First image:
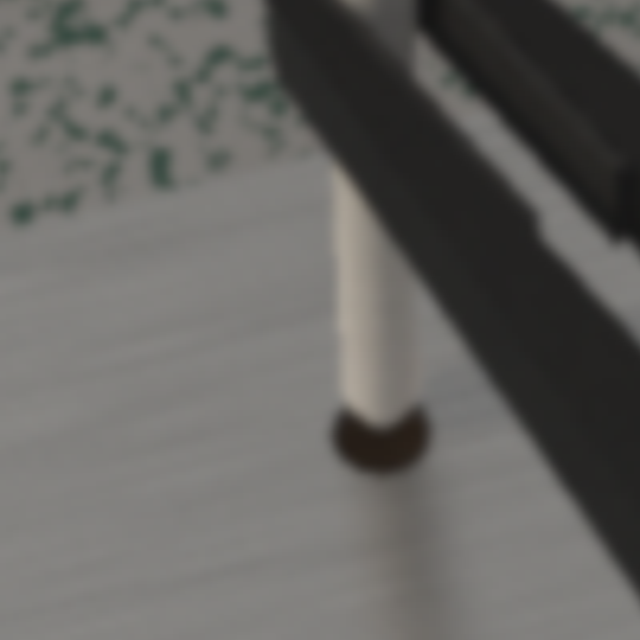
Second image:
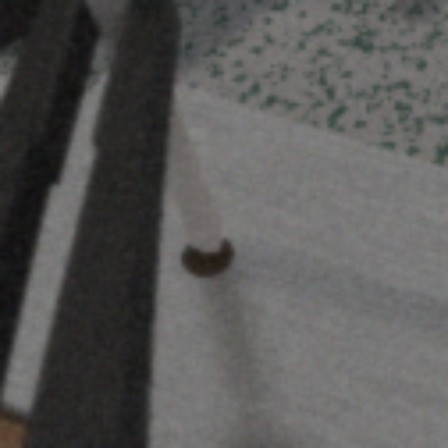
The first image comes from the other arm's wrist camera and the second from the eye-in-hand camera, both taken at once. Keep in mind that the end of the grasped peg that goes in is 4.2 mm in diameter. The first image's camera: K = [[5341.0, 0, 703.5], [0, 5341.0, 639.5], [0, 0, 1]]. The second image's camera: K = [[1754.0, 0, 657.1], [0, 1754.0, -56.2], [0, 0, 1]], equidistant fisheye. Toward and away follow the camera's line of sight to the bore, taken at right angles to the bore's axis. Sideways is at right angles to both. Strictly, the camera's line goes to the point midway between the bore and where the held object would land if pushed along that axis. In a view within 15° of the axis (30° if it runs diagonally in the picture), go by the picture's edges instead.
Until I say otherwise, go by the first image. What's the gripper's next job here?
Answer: Tilt the grasped peg's rear end 2° to the left and 5° away from the viewer, pivoting on its tip. Move the grasped peg 0.7 mm toward the viewer. Then push it straight in.
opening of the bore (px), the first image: x=382, y=433
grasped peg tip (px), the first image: x=382, y=409
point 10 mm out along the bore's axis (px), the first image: x=370, y=324
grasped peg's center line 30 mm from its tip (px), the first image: x=373, y=100
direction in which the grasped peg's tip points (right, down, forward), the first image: [-0.04, 0.47, 0.88]
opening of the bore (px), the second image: x=207, y=255
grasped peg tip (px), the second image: x=210, y=244
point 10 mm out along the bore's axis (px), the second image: x=188, y=195
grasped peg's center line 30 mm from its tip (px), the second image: x=139, y=67
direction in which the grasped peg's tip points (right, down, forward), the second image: [0.01, 0.66, 0.75]
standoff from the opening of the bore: 1.2 mm
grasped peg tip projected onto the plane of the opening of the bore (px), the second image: x=213, y=251
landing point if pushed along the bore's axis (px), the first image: x=384, y=422
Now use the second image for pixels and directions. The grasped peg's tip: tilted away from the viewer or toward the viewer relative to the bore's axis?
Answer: away
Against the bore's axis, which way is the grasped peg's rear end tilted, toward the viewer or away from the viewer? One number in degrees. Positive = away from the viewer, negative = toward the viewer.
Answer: -5
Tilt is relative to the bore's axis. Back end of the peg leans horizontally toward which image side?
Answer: Left
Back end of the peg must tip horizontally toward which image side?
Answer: Right
